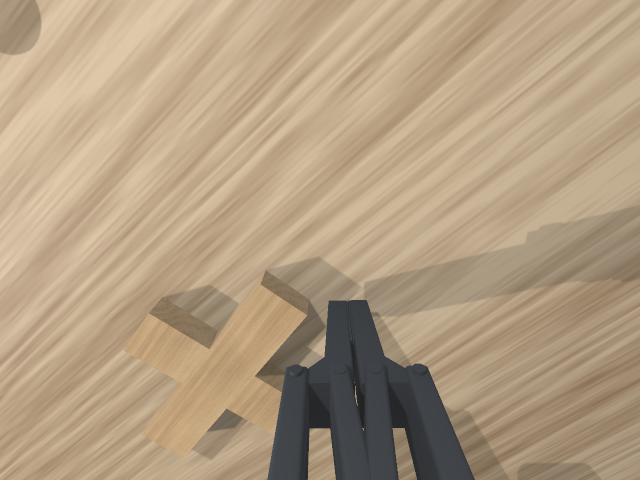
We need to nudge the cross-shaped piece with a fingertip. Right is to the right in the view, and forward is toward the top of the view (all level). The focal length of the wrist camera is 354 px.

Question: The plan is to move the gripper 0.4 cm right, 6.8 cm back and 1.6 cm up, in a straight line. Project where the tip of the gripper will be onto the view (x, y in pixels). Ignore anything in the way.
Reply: (354, 449)

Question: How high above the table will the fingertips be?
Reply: 2.7 cm

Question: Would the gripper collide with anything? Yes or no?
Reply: No
